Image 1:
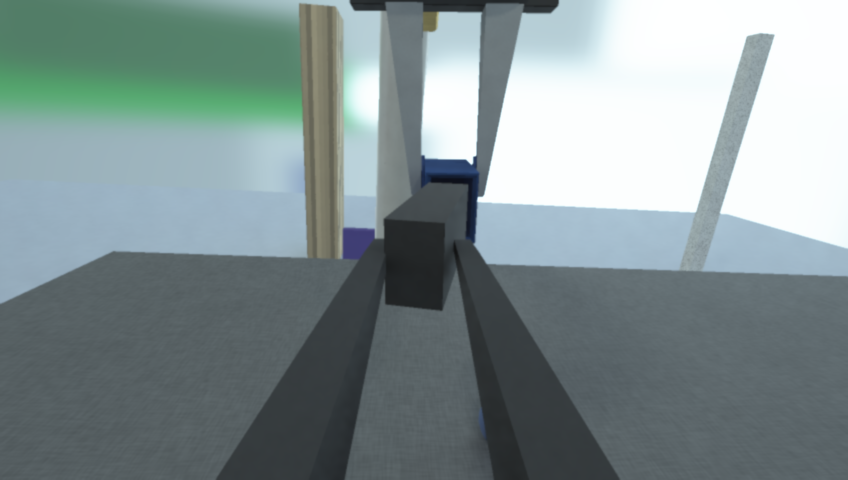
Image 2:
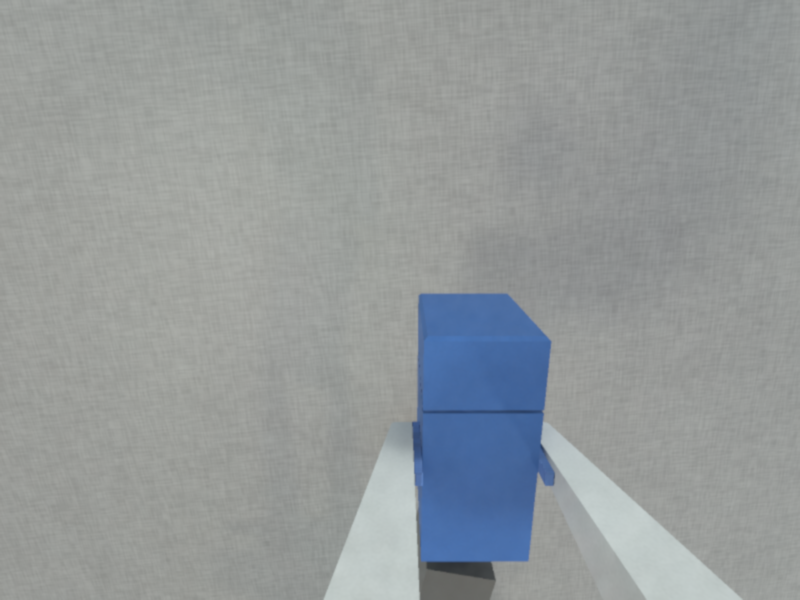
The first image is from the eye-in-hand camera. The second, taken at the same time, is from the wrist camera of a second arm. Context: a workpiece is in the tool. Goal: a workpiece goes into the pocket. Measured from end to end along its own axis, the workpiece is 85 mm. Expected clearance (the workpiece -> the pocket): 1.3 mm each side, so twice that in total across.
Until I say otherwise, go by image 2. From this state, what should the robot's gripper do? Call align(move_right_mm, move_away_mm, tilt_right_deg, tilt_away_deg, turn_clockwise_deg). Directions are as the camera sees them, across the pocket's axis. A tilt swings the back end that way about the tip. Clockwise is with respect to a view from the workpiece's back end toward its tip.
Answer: align(2.8, 0.6, 11, 3, 0)

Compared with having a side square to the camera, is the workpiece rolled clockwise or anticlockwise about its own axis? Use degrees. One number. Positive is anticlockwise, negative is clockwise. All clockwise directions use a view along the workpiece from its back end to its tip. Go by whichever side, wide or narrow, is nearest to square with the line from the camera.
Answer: -19
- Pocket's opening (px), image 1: [450, 209]
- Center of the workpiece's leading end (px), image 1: [447, 213]
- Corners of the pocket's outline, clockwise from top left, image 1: [430, 178], [473, 178], [470, 238], [429, 237]
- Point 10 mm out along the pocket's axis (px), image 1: [452, 213]
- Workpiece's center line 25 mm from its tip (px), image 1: [440, 224]
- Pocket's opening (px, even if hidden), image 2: [464, 507]
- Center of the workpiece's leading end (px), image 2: [455, 531]
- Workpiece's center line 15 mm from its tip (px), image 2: [445, 565]
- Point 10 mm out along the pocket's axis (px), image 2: [463, 530]
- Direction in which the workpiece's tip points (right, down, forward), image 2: [0.20, -0.94, -0.26]
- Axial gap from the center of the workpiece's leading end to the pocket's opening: 10.5 mm
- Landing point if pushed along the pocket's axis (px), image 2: [456, 507]
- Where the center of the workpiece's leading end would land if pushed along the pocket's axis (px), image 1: [446, 208]

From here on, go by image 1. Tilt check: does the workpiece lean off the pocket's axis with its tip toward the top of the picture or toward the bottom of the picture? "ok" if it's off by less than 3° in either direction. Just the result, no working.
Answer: ok
